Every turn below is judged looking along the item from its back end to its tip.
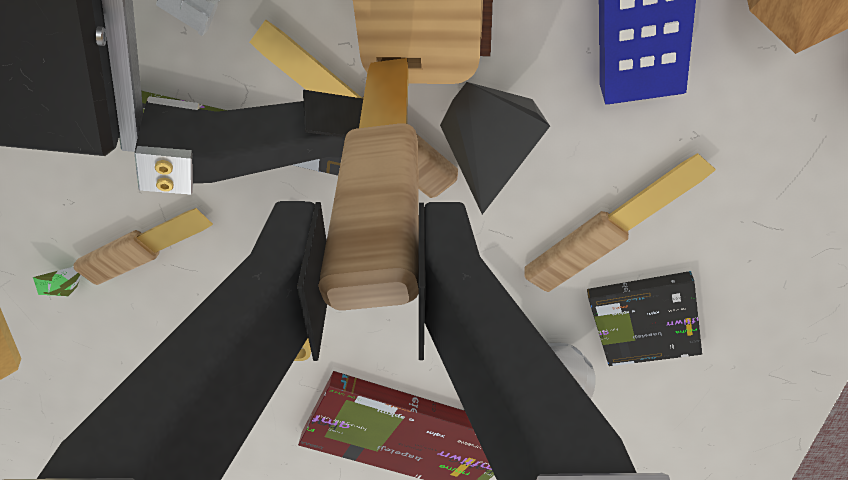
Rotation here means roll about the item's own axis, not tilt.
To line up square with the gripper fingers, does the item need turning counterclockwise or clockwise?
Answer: clockwise
